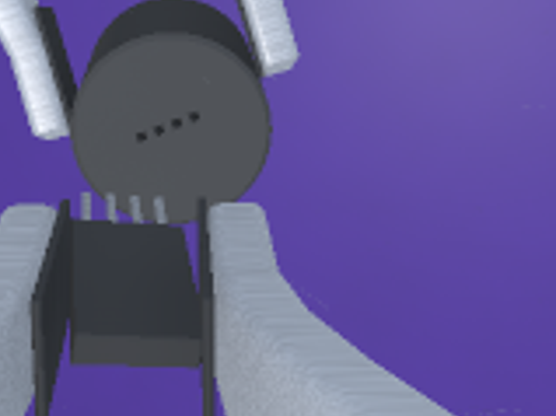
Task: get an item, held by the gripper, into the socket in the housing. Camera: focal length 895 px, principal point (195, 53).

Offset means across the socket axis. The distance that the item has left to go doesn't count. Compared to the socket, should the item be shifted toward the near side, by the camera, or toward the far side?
Toward the far side, 1 mm.
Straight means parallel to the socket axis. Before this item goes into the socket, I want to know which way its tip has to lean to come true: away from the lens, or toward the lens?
Away from the lens
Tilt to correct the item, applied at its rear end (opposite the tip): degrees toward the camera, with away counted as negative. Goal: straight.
11°
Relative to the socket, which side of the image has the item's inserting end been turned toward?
Left
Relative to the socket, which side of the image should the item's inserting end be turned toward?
Right
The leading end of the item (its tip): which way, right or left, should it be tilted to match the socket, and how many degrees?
Right, 7°
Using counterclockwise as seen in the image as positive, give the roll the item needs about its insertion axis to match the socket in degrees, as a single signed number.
30
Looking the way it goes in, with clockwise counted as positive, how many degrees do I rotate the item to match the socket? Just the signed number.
-30
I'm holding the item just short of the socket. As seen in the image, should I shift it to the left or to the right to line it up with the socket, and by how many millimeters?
To the right, 6 mm
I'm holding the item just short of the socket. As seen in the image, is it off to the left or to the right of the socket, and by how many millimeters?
To the left, 6 mm
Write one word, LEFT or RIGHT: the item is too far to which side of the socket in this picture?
LEFT
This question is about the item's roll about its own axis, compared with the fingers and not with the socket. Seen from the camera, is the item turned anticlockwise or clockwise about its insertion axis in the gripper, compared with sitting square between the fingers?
Clockwise
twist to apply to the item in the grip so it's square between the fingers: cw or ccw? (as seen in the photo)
ccw
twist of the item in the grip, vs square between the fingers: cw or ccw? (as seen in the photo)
cw
